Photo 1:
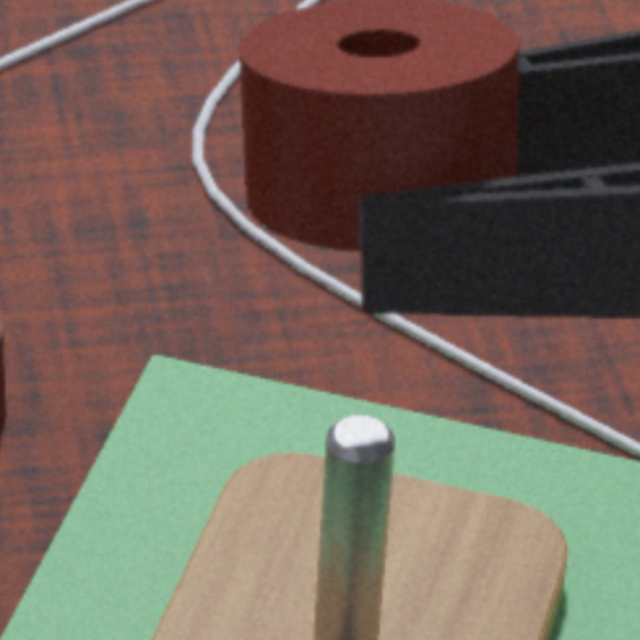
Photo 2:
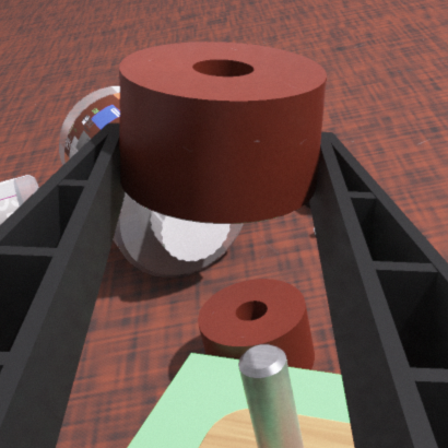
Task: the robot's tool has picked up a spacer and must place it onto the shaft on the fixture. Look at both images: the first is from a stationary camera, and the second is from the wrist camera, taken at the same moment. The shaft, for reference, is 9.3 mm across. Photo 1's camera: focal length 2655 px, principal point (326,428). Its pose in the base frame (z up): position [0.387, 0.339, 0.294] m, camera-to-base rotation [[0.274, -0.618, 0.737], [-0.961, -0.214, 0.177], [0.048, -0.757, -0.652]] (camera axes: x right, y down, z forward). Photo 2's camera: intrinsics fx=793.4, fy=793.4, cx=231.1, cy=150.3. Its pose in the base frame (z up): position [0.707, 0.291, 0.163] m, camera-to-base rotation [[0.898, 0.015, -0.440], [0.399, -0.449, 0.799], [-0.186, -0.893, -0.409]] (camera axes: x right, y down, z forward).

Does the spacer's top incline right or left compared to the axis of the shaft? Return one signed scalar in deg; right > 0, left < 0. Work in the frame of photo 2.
14
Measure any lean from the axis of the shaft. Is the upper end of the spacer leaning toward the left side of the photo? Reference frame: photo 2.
No
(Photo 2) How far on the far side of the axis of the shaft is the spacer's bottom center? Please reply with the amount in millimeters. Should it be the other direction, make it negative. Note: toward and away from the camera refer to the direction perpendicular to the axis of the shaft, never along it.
0
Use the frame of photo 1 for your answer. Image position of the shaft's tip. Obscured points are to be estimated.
(361,433)
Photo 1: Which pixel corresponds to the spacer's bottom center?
(381,197)
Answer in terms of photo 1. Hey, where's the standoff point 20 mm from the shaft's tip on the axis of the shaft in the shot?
(370,313)
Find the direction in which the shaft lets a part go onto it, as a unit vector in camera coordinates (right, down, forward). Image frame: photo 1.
[-0.05, 0.76, 0.65]
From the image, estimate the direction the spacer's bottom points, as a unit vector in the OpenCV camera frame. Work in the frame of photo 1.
[0.03, 0.88, 0.47]
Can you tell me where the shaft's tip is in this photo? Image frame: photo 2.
(261,356)
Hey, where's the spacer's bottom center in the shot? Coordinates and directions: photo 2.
(218,179)
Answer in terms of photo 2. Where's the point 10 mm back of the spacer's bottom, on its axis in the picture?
(220,124)
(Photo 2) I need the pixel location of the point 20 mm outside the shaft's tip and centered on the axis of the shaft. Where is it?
(242,269)
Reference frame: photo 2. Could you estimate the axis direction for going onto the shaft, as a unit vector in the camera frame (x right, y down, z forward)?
[0.19, 0.89, 0.41]
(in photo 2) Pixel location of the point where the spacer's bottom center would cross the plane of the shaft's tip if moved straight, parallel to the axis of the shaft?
(257,357)
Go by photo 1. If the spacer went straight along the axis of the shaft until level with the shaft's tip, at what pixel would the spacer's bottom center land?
(363,436)
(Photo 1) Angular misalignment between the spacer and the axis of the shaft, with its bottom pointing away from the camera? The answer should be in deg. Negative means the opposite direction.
-13
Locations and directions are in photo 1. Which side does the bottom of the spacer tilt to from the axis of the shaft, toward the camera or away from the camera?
toward
